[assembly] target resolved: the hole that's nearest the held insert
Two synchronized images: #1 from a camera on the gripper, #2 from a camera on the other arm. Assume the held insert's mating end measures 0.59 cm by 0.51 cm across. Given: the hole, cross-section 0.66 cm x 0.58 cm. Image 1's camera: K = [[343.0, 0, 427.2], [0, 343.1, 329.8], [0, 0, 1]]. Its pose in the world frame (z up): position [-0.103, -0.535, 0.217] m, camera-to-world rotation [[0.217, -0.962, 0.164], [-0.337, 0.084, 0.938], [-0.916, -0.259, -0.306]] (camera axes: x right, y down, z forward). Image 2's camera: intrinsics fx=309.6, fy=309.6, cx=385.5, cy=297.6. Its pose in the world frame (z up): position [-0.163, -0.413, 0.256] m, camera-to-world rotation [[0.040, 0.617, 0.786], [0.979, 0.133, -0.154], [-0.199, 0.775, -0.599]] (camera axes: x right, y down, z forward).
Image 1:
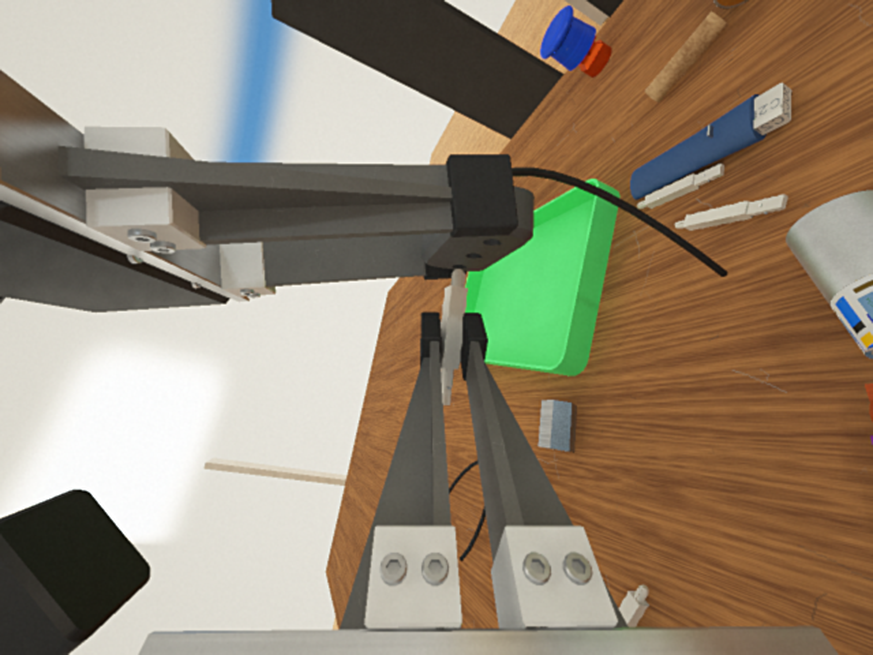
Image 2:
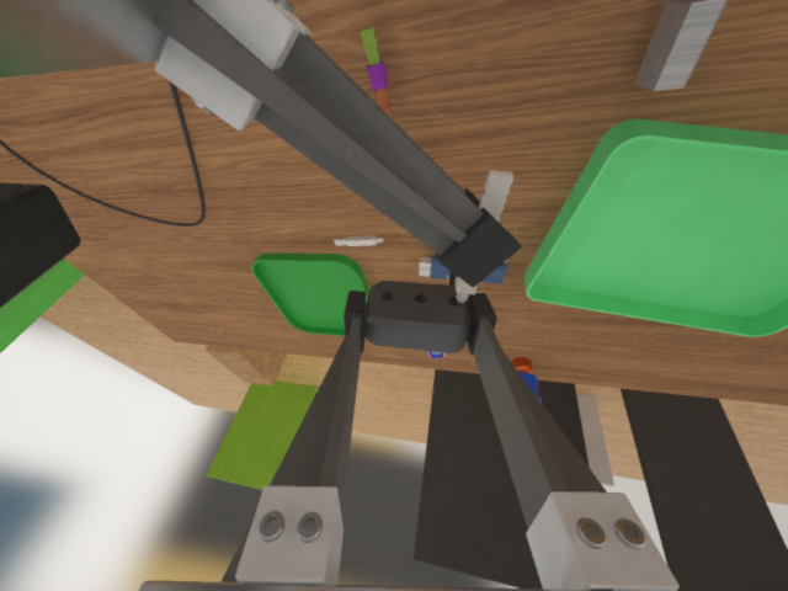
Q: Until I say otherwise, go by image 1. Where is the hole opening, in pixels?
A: (459,266)
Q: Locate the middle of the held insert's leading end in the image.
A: (458,269)
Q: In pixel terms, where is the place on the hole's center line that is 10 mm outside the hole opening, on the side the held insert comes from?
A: (458,289)
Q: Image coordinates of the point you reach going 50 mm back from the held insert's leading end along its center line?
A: (445,384)
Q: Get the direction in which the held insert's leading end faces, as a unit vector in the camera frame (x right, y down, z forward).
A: [0.11, -0.99, 0.06]
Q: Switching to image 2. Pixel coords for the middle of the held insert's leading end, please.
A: (460,300)
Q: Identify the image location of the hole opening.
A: (454,301)
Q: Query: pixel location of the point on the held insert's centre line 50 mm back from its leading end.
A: (493,197)
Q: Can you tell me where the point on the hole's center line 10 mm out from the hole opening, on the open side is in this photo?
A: (457,284)
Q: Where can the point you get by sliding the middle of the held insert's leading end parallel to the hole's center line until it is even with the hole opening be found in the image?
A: (460,301)
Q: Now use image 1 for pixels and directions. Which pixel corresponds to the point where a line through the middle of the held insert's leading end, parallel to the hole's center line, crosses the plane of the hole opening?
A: (458,268)
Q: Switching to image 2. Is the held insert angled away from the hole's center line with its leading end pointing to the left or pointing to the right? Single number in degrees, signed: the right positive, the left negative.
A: -4
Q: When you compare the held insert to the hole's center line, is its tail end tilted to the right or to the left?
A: right
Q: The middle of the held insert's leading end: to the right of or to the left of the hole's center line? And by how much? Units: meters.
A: right, 0.0026 m
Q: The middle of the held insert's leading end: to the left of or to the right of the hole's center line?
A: right
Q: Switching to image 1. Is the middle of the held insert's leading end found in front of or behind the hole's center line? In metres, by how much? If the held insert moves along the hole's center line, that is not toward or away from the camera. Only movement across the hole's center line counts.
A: behind, 0.0029 m
